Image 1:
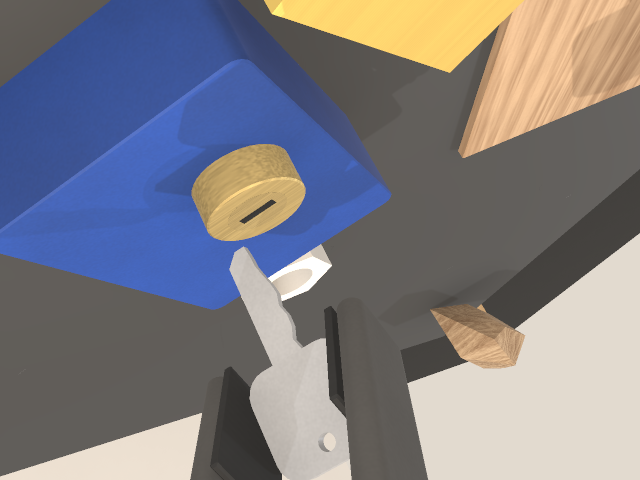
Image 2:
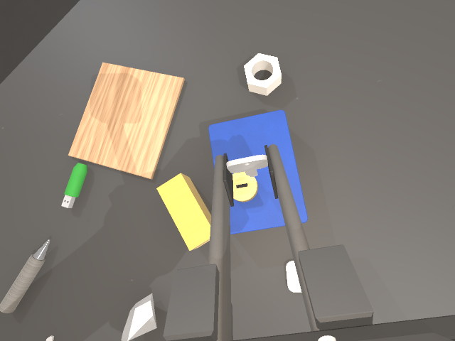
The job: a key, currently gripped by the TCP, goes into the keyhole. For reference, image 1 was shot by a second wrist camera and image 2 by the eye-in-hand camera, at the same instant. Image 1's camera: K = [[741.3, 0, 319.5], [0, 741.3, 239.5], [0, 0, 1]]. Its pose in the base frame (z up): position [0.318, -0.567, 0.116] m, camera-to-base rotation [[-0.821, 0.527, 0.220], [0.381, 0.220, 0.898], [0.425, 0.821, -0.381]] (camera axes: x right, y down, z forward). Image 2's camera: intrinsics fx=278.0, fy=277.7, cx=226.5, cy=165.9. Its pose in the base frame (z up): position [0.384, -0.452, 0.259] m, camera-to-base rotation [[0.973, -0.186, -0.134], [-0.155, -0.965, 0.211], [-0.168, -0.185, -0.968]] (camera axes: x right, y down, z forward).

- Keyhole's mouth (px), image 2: [241, 185]
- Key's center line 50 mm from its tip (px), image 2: [246, 161]
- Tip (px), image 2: [252, 175]
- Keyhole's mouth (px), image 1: [257, 211]

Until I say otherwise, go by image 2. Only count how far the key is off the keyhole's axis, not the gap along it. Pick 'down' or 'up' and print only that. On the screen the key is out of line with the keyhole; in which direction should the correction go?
down

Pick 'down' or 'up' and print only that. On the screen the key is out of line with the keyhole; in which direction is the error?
up
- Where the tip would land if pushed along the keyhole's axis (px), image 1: [236, 239]
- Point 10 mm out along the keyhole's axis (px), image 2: [240, 184]
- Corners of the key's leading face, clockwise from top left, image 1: [234, 252], [243, 246], [247, 248], [238, 253]
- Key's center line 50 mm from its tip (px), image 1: [332, 446]
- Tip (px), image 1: [241, 250]

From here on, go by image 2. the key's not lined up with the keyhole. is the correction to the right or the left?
to the left

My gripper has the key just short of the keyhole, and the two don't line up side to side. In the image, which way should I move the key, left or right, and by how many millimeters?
Left, 9 mm

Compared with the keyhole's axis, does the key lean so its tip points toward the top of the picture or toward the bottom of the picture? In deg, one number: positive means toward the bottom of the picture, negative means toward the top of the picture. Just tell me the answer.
1

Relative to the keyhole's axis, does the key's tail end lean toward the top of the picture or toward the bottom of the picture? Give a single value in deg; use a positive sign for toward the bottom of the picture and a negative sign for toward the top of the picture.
-1

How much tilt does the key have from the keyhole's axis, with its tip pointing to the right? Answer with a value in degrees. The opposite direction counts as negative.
0
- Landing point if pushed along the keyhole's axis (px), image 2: [252, 176]
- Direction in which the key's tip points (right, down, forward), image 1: [-0.42, -0.83, 0.36]
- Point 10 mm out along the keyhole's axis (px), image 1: [275, 247]
